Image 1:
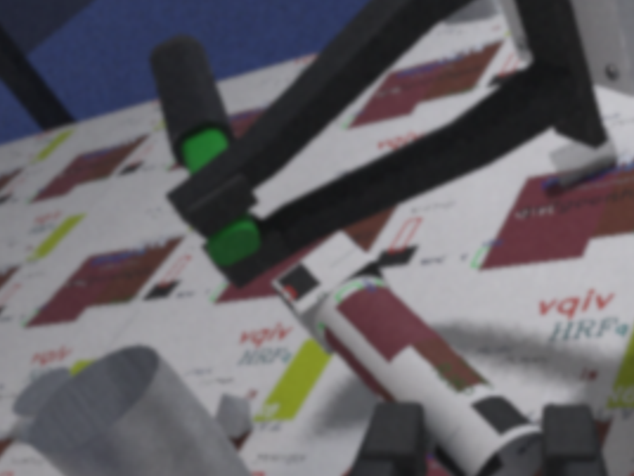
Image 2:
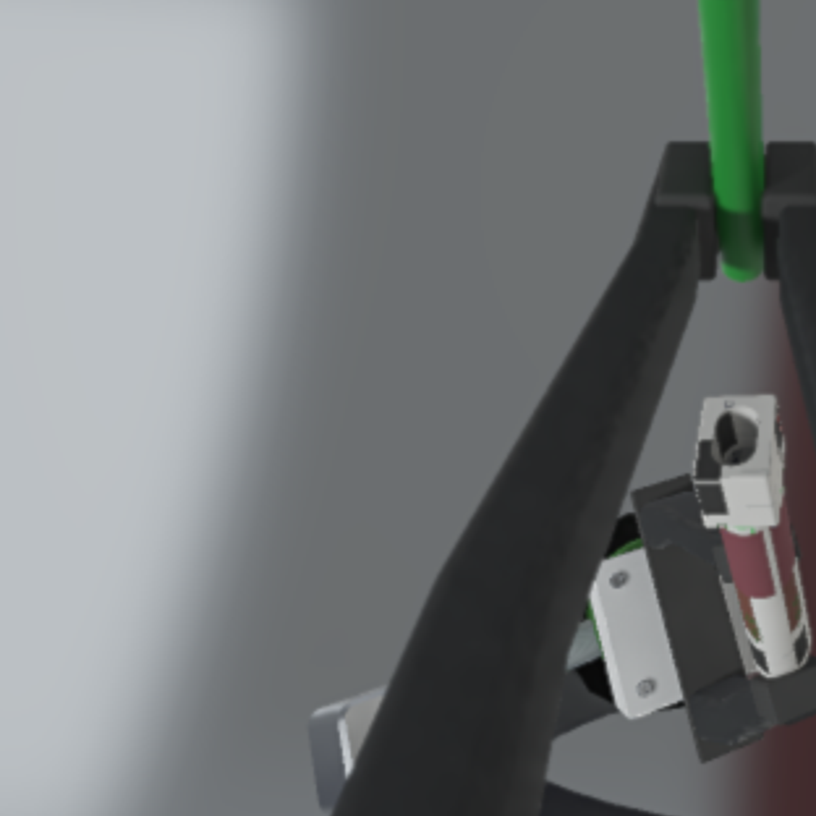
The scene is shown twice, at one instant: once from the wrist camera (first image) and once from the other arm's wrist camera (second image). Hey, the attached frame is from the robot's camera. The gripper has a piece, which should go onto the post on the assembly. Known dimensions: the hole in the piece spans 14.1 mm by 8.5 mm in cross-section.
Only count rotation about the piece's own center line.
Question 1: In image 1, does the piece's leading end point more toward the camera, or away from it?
Away
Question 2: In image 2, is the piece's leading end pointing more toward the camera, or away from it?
Toward
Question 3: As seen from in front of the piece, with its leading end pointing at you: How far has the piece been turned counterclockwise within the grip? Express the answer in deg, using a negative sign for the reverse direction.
-20
